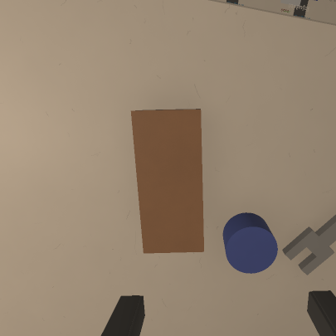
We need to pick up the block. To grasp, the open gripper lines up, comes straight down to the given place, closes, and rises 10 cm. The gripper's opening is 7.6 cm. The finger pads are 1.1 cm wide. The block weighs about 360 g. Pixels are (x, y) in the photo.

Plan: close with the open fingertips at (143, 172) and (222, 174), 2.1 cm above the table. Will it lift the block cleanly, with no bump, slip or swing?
Yes.
